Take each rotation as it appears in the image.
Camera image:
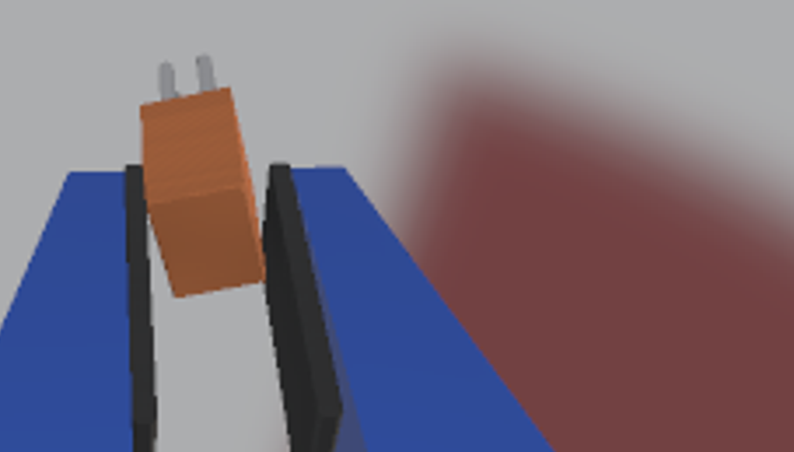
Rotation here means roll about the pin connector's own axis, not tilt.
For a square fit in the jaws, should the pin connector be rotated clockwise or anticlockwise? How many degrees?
Clockwise, 14°
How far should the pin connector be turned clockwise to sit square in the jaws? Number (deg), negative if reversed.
+14
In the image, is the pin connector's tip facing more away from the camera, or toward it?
Away
